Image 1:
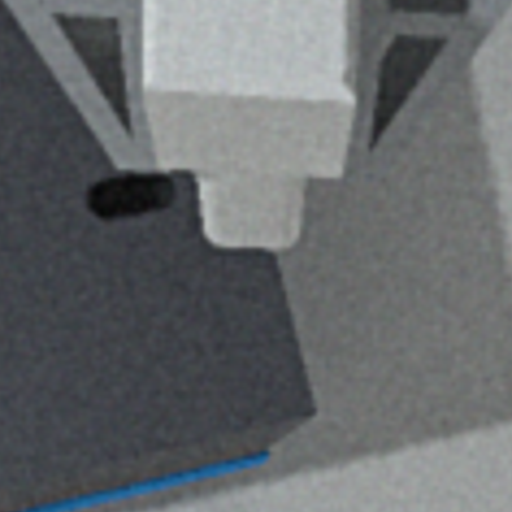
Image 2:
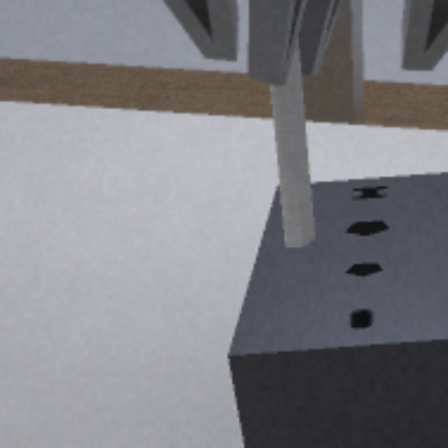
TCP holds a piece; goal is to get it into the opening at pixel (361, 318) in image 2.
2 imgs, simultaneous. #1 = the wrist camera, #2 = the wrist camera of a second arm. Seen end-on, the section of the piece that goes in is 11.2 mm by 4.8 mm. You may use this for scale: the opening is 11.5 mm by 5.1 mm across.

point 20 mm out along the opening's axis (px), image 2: [352, 245]
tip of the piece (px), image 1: [251, 226]
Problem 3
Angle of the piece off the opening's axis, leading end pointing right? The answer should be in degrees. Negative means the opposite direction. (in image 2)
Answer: -3
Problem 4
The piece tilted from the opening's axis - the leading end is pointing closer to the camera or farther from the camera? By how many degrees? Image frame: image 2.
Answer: closer, 7°
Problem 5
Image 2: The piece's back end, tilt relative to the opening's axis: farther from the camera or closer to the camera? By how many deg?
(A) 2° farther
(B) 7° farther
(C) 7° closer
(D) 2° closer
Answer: B
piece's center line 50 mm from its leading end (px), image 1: [251, 105]
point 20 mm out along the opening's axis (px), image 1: [143, 154]
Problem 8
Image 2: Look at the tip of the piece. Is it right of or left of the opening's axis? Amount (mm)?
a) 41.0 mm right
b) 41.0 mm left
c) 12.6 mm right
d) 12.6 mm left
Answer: d
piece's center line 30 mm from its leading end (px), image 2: [289, 114]
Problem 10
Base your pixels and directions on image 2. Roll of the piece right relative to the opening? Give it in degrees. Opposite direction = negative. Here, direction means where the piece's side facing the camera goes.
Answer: -16
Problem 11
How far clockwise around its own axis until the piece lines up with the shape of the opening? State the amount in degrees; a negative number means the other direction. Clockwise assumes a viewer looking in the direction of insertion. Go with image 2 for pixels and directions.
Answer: -16
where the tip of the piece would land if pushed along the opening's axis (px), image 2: [313, 337]
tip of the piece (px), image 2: [300, 242]
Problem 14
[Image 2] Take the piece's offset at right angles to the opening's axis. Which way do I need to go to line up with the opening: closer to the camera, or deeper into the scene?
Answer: Deeper into the scene.
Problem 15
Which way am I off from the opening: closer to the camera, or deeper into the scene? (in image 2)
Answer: Closer to the camera.
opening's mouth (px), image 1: [132, 193]
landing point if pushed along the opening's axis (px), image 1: [227, 268]
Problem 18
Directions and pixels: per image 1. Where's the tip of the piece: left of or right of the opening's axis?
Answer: right
